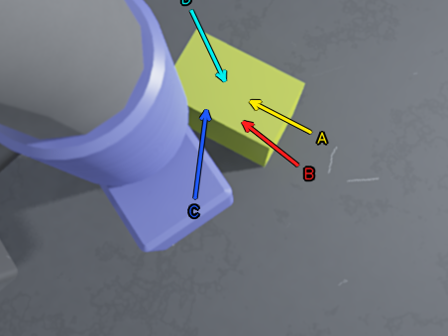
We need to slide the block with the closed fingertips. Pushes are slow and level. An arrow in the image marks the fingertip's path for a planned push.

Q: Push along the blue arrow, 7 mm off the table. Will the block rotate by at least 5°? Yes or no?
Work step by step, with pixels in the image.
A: The push goes from (195, 197) to (206, 111).
In the image, it goes mostly up.
The center of mass is at (233, 103). Projected to the push's height, it's at (234, 114).
The push's line passes left of the center of mass.
Pushing up, left of the center of mass, turns it clockwise.
Answer: Yes
